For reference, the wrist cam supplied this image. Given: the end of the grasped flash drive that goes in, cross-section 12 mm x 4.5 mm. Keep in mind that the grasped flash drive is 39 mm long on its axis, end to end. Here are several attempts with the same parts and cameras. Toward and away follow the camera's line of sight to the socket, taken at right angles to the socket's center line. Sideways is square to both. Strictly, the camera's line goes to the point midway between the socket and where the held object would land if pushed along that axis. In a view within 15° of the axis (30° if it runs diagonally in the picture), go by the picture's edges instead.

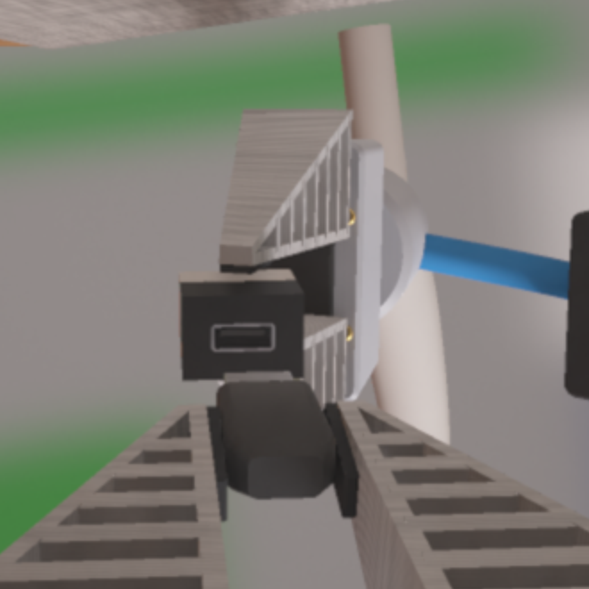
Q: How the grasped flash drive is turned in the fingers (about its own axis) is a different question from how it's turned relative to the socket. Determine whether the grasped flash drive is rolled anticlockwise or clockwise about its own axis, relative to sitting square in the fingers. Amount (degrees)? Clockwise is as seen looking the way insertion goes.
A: 0°
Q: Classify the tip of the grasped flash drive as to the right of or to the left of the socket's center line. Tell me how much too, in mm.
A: 0.0 mm

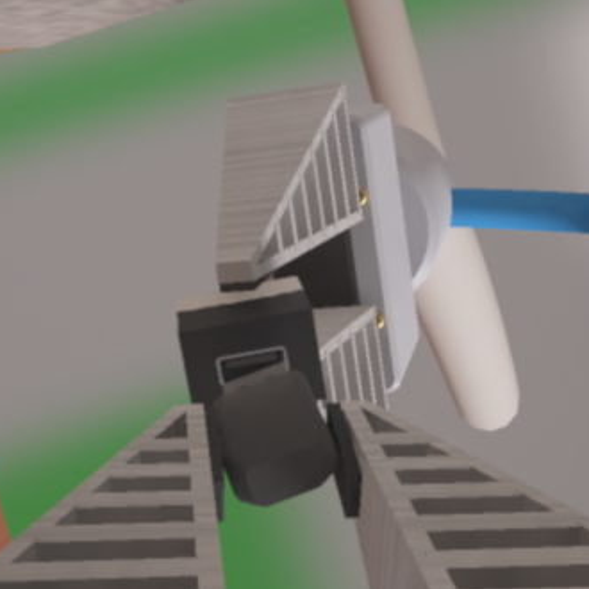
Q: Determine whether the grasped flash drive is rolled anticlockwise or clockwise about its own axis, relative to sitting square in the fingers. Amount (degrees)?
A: anticlockwise, 20°

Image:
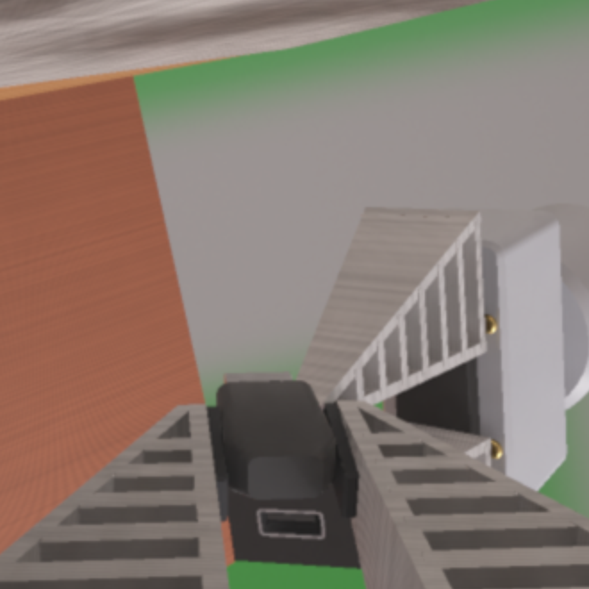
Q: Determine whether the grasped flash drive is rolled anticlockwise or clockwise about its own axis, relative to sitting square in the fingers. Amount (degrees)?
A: 0°
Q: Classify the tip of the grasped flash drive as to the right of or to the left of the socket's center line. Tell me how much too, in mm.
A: left, 16.6 mm

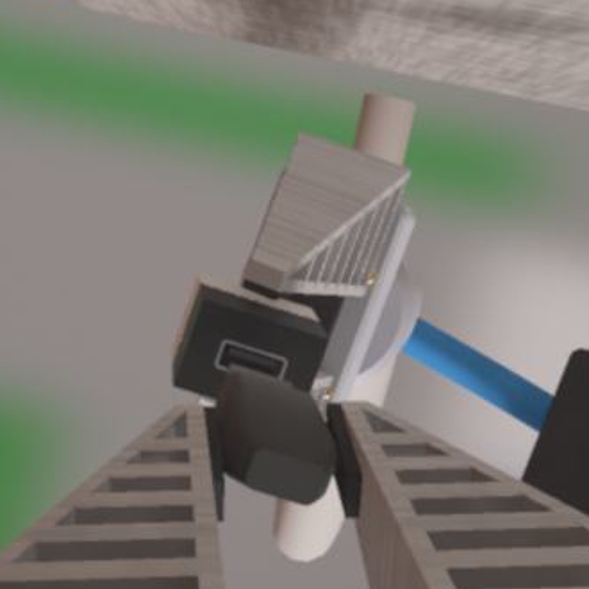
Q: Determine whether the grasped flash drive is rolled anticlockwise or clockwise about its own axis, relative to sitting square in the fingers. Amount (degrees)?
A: clockwise, 19°
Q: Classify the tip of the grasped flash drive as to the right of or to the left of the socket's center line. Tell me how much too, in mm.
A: 0.0 mm

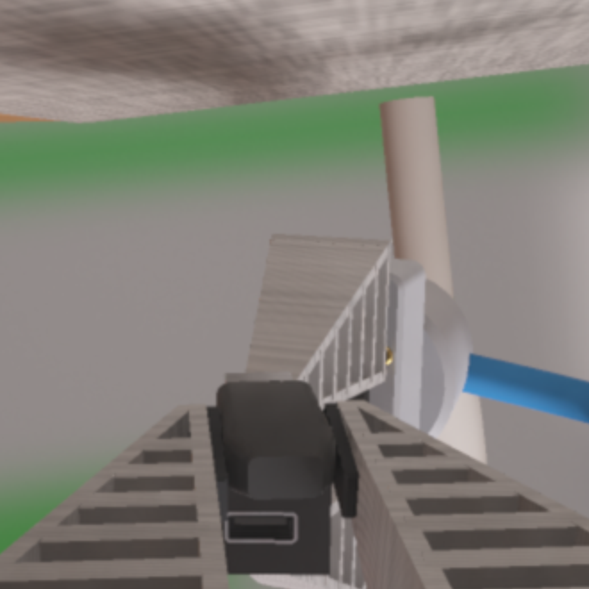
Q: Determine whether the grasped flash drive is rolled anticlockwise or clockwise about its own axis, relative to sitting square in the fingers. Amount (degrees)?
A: 0°

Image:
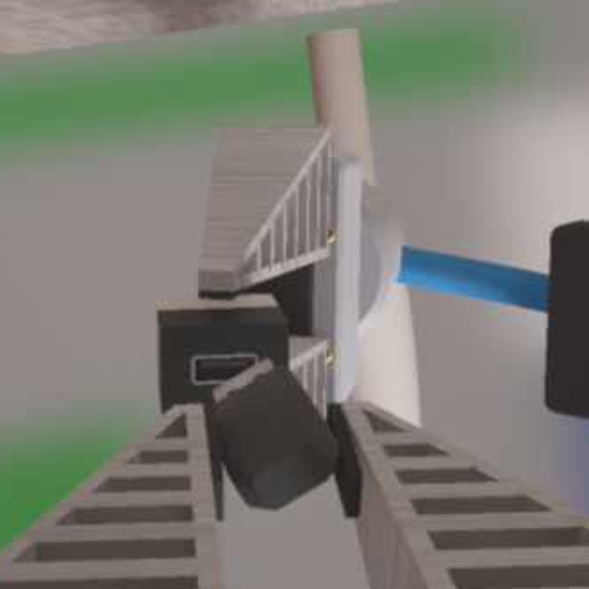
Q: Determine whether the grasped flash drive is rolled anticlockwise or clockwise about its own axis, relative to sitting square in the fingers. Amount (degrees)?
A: anticlockwise, 29°
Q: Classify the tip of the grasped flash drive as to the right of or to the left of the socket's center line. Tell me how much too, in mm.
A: right, 2.8 mm

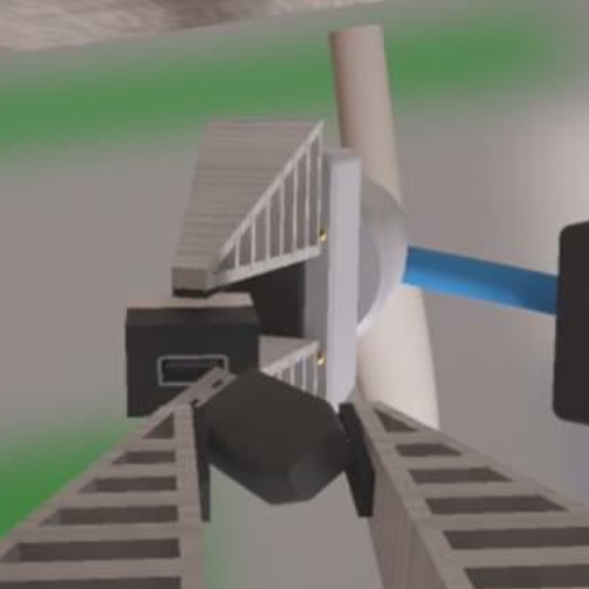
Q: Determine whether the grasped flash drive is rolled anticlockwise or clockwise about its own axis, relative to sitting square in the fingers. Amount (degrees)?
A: anticlockwise, 29°
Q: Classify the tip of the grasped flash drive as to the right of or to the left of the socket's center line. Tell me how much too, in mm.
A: right, 0.1 mm

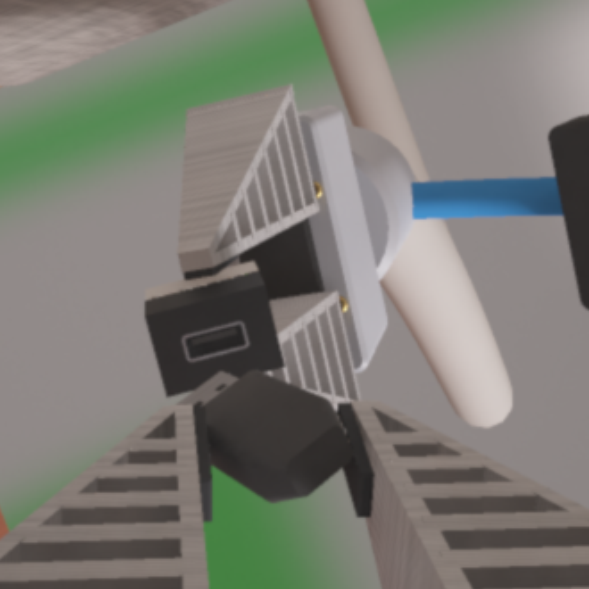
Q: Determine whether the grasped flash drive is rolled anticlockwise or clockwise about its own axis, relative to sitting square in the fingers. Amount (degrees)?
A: anticlockwise, 28°
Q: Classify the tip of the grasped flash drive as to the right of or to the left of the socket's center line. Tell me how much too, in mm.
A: left, 4.6 mm
